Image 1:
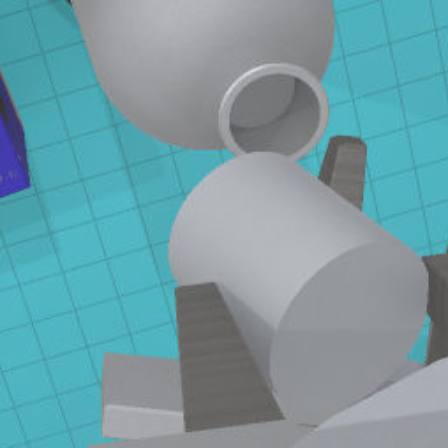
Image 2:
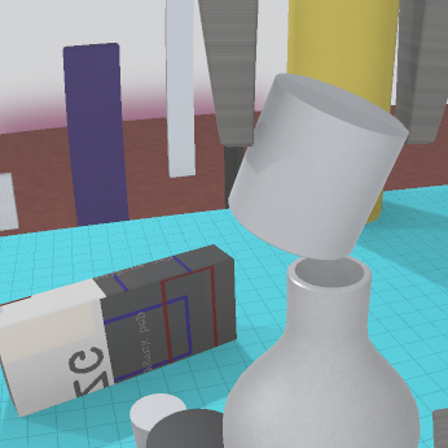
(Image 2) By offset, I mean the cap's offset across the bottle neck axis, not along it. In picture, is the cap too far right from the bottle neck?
No

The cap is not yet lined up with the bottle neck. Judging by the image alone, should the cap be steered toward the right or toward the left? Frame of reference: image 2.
Toward the right

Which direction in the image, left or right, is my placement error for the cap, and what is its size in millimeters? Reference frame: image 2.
Left, 7 mm

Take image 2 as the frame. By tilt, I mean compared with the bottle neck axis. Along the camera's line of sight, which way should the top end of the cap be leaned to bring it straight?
Away from the camera

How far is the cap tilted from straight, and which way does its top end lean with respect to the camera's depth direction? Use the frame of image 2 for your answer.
2 degrees, top end toward the camera

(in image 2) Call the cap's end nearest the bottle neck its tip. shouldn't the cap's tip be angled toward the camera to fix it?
yes

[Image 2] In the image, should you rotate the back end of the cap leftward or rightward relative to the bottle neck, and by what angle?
Leftward, 20°

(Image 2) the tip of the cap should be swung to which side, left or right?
right

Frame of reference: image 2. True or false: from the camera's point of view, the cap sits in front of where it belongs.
True
